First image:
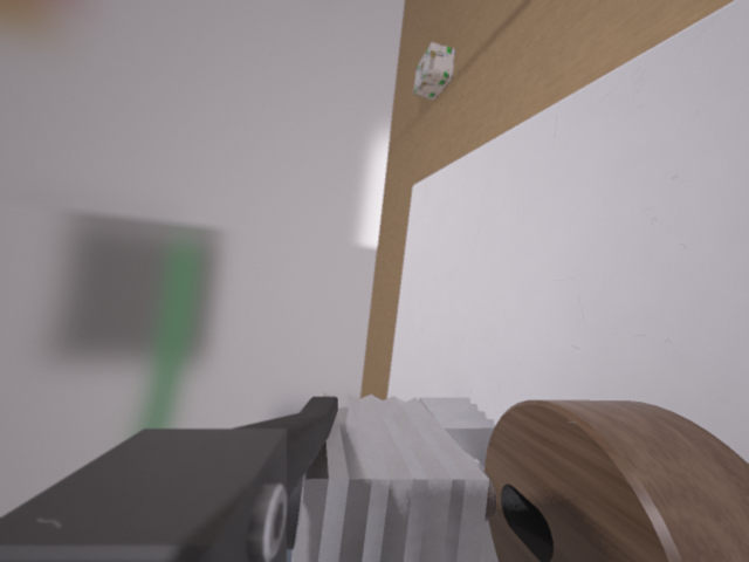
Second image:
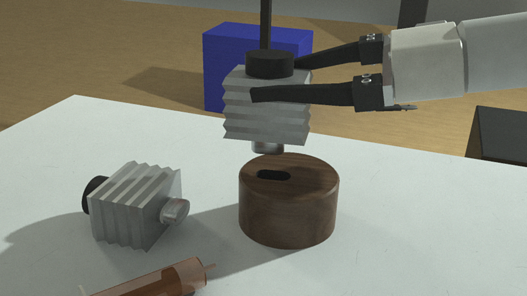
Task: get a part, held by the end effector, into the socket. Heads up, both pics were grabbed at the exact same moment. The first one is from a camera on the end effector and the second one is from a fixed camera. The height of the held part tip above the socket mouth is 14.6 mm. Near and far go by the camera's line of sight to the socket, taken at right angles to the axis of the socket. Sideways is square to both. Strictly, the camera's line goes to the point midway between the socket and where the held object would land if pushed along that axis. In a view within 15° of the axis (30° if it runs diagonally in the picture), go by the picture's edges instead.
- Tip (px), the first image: [477, 483]
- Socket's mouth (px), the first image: [524, 519]
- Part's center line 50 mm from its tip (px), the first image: [331, 483]
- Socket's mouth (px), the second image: [273, 174]
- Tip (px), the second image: [267, 151]
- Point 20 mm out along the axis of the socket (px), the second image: [274, 150]
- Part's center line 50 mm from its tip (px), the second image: [269, 86]
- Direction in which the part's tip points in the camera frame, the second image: [-0.01, 0.91, 0.41]
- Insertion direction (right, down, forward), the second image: [-0.02, 0.89, 0.45]
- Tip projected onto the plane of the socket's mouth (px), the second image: [267, 168]
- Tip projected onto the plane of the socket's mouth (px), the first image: [514, 481]

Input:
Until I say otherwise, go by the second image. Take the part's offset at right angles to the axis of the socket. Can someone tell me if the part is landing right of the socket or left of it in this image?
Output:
It's landing left of it.

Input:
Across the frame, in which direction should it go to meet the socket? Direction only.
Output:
right

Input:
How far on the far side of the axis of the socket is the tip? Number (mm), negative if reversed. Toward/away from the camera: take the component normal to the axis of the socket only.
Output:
9.9

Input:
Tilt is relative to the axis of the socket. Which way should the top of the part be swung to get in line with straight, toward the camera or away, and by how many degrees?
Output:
Toward the camera, 2°

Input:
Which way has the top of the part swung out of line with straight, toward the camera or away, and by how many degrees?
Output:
Away from the camera, 2°

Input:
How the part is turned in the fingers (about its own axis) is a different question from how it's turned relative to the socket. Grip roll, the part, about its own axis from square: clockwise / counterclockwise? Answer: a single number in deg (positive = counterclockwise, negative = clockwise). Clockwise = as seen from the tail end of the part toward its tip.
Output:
0
